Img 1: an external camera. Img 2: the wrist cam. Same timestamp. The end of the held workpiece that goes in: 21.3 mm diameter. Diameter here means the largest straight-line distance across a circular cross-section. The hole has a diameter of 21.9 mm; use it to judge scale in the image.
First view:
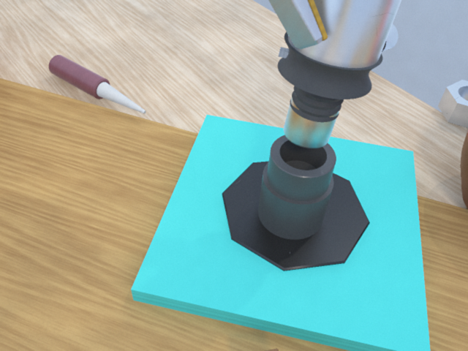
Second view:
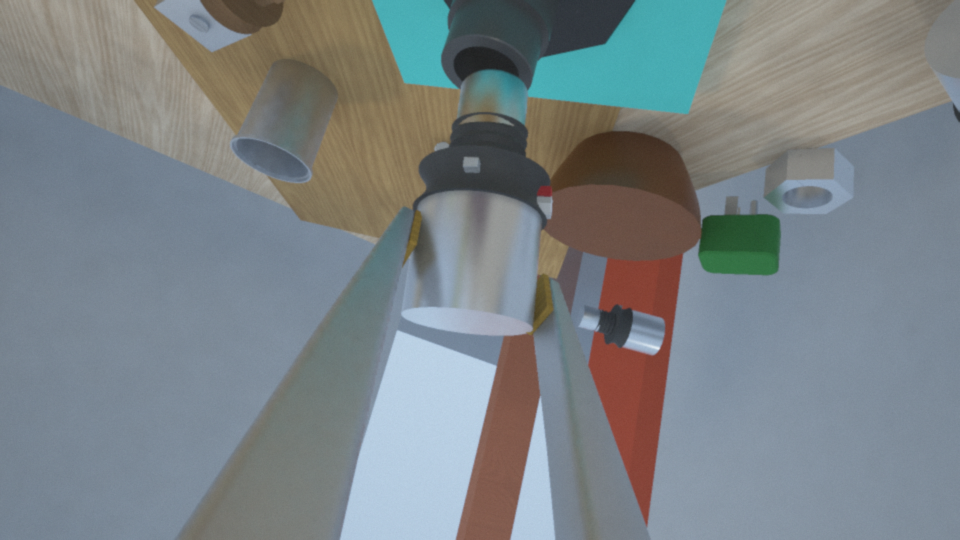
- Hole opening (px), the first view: (303, 153)
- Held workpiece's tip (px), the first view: (305, 135)
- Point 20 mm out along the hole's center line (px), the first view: (310, 119)
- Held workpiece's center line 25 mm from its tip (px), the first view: (320, 86)
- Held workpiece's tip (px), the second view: (494, 89)
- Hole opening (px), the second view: (486, 71)
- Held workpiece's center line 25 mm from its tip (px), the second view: (486, 161)
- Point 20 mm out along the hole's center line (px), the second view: (470, 122)
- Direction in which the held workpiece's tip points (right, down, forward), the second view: [0.11, -0.96, 0.28]
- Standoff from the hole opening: 7.1 mm
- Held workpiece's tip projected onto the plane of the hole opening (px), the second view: (499, 71)
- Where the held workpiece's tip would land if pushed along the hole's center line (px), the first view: (303, 146)
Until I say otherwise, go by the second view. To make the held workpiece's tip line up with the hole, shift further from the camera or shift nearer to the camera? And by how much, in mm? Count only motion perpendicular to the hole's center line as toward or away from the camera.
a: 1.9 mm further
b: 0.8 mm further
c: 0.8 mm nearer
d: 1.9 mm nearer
a
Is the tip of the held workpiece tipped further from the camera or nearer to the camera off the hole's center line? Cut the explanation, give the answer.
Nearer
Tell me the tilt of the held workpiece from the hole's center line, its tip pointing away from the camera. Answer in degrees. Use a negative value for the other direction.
-2
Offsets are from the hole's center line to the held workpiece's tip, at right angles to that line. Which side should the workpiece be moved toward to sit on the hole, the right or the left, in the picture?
left
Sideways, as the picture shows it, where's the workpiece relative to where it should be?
Too far right
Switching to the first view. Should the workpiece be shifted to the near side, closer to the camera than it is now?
Yes
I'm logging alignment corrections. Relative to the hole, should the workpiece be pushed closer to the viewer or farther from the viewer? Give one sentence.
It should be pushed closer to the viewer.
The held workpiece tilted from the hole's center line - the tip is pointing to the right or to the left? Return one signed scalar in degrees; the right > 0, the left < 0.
-4
